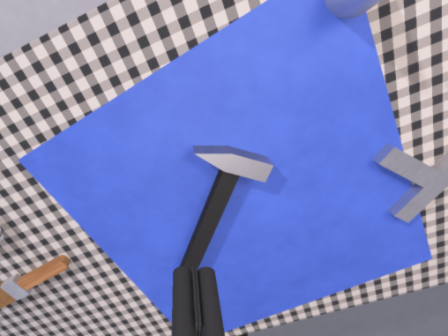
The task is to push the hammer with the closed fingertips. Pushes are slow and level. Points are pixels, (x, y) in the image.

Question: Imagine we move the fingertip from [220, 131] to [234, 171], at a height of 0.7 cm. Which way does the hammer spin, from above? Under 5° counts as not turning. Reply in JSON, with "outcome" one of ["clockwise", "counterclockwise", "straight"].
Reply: {"outcome": "straight"}
